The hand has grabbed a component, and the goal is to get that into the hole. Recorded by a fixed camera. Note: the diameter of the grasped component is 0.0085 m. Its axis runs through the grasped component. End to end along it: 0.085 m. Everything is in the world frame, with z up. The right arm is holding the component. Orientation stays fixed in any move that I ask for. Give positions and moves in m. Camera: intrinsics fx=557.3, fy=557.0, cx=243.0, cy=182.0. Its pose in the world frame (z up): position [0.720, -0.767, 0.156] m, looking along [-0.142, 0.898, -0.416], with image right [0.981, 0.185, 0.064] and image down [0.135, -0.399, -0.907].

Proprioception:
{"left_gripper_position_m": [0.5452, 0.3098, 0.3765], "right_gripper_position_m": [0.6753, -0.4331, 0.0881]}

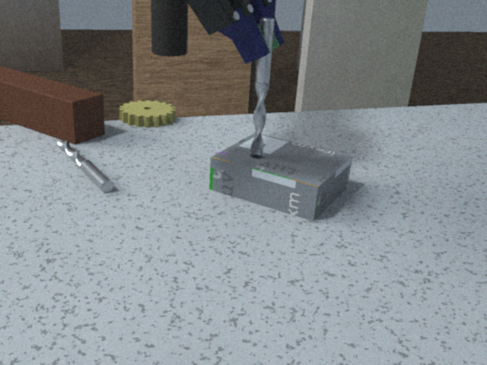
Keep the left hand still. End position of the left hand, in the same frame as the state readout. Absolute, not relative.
[0.5452, 0.3098, 0.3765]
